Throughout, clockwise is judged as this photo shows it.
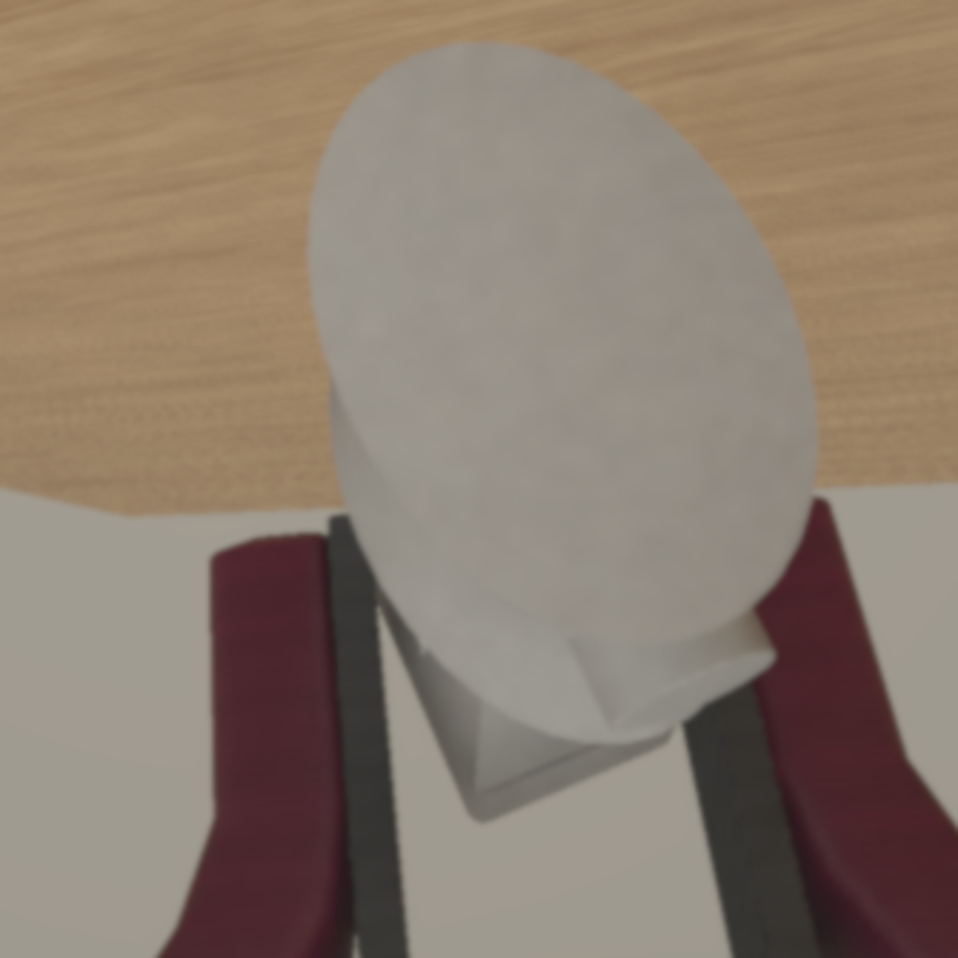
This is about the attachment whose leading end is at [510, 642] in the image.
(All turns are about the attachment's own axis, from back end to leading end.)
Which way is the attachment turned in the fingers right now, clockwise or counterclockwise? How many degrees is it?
Counterclockwise, 17.8°
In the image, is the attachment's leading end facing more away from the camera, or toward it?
Away
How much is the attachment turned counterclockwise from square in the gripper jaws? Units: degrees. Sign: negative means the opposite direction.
17.8
